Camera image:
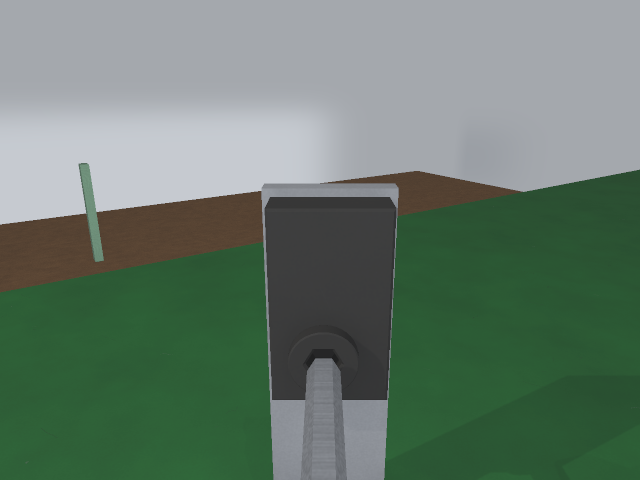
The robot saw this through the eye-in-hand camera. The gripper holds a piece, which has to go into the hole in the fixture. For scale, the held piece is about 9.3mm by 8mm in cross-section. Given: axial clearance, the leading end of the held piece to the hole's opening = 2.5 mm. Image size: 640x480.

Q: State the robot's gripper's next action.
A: It's lined up and straight, so slide it straight in.
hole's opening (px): (323, 365)
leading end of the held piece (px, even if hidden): (323, 370)
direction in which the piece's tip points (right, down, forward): [0.00, -0.31, 0.95]
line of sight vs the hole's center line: 33°
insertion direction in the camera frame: [0.00, -0.31, 0.95]
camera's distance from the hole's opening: 13.9 cm
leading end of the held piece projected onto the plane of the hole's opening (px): (323, 365)
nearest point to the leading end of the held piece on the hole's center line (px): (323, 370)
